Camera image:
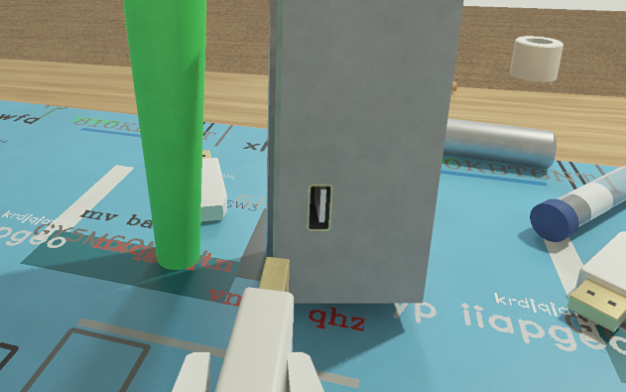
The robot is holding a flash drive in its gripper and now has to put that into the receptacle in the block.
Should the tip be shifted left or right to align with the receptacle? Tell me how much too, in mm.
12 mm right
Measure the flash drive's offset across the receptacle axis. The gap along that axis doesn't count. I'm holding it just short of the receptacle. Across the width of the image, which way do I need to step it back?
To the right.
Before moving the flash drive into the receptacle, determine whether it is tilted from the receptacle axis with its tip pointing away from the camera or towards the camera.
away
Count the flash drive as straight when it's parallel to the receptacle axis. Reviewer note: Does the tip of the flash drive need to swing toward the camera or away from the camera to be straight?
The tip needs to swing 3° toward the camera.
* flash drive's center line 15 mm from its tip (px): [265, 341]
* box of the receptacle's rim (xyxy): [308, 186, 331, 229]
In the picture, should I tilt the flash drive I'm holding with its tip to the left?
Yes
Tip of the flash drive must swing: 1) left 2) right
1
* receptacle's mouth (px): [319, 208]
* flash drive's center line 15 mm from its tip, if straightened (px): [282, 343]
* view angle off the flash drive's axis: 39°
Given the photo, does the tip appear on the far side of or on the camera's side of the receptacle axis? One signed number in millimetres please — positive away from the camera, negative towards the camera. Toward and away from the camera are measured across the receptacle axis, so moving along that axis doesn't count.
-5
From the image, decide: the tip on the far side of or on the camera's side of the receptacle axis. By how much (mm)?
5 mm to the camera's side
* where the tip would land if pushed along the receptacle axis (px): [270, 197]
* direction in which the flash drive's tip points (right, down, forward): [0.18, -0.31, 0.93]
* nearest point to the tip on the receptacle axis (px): [340, 296]
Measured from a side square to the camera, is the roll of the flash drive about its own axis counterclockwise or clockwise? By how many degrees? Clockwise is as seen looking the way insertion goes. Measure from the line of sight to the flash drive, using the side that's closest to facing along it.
8° counterclockwise
